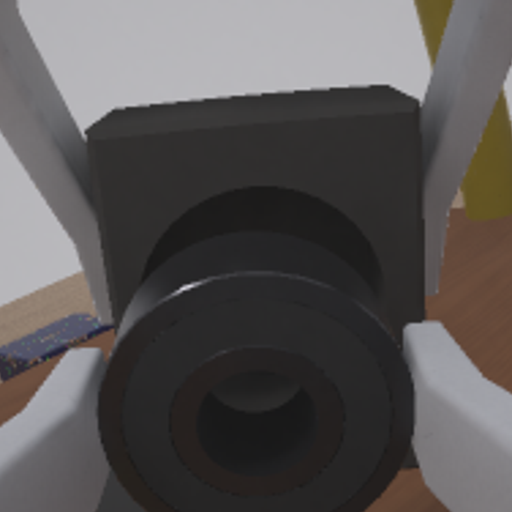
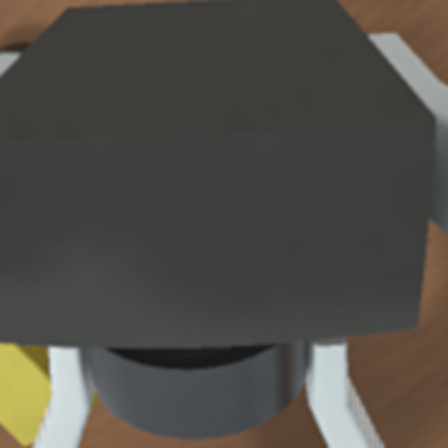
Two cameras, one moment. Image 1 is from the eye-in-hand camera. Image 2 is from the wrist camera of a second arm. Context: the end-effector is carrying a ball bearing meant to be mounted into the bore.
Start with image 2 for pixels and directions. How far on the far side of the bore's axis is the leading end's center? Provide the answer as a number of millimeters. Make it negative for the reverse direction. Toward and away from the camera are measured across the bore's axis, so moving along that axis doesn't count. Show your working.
Image 2: leading end at (193, 292), bore at (197, 225)
Image 1: leading end at (254, 366), bore at (263, 309)
Let g be the gap along the axis, d the offset away from image 2's camera, and s the offset to the right in image 2
s ≈ -1.9 mm
In image 2 it looks 13.1 mm out along the axis: 0.86 g - 0.51 d = 13.1
In image 1 it looks 8.8 mm out along the axis: 0.37 g + 0.93 d + 0.06 s = 8.8
Solving: g = 16.9 mm, d = 2.9 mm
=> 2.9
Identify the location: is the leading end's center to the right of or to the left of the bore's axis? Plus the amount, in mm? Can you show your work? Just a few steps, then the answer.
Leading end at (193, 292), bore at (197, 225)
Gap along the axis ≈ 17.0 mm
Pushed straight in, it lands at (186, 217)
Its miss has a component of 10.6 px left
Scale that way ≈ 5.69 px/mm
Offset = 10.6 / 5.69 = 1.9 mm
=> 1.9 mm left
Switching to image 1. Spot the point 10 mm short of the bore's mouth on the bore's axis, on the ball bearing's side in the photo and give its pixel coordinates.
(264, 331)
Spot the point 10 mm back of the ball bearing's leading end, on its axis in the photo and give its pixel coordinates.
(255, 396)
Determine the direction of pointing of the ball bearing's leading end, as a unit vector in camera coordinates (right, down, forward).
[-0.02, -0.33, 0.94]
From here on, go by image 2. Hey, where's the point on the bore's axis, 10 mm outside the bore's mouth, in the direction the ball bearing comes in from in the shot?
(201, 270)
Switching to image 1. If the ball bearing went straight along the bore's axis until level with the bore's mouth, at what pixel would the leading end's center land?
(252, 324)
